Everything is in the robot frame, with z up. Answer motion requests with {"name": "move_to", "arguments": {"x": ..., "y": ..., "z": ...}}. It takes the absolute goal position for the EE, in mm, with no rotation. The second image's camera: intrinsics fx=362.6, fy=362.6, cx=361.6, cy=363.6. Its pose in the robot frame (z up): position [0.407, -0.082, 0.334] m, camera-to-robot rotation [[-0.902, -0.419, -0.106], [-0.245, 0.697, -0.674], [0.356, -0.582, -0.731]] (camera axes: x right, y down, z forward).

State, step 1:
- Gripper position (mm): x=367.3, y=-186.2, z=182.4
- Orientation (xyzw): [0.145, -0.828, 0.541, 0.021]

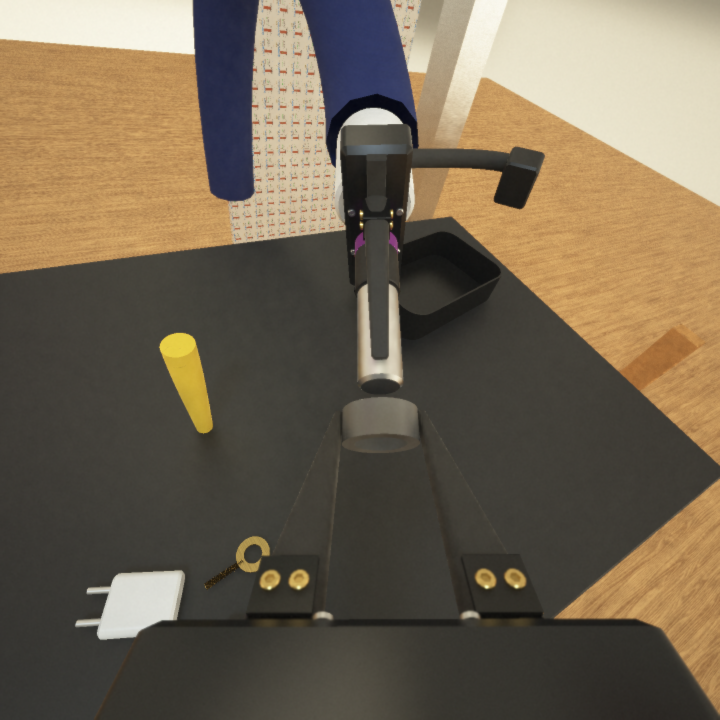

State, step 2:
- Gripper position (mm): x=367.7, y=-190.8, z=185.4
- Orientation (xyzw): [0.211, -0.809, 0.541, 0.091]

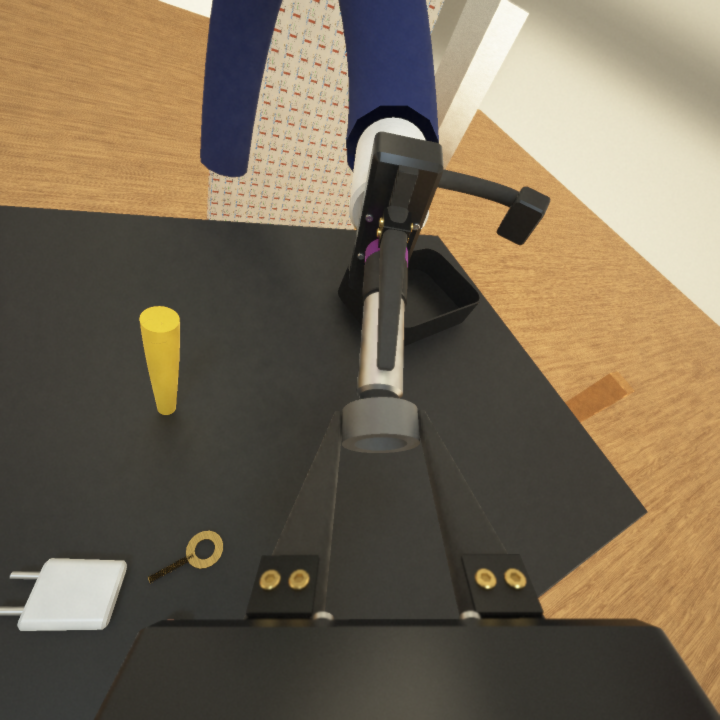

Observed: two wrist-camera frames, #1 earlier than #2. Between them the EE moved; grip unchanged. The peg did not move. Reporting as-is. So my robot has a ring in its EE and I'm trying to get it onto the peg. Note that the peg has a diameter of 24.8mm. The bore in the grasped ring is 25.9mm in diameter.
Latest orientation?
[0.211, -0.809, 0.541, 0.091]
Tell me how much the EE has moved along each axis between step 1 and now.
x=0.4, y=-4.6, z=3.0
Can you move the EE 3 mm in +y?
{"name": "move_to", "arguments": {"x": 367.7, "y": -187.8, "z": 185.4}}
